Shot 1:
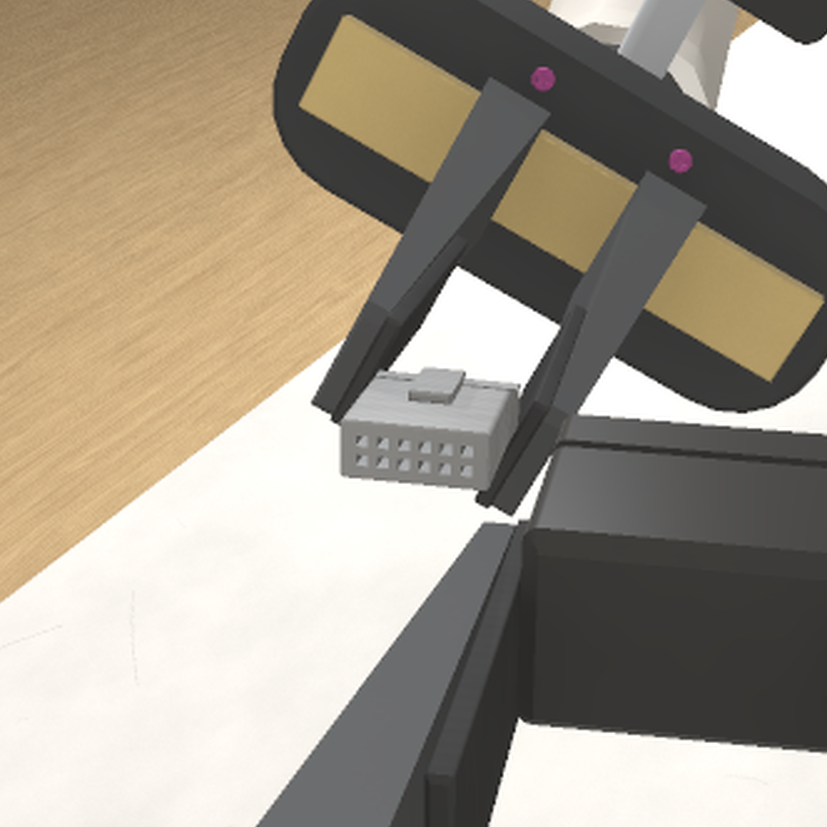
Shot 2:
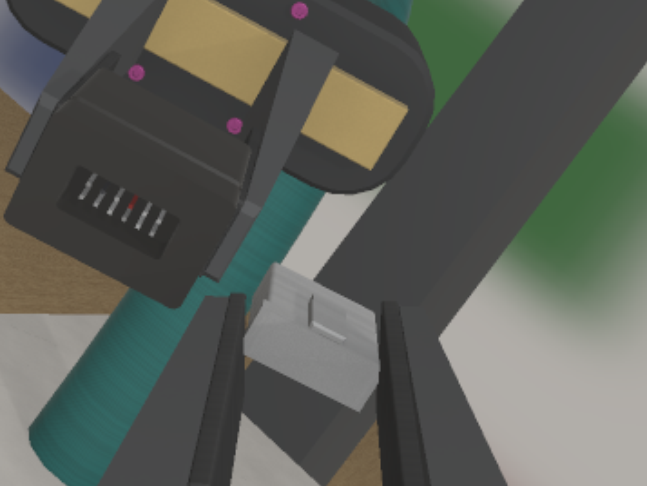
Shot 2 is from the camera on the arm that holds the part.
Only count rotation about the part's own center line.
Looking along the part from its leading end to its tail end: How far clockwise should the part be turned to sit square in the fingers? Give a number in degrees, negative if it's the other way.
26
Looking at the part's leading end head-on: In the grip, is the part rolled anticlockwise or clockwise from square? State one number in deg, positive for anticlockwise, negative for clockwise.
26
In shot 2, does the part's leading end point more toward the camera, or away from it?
Away
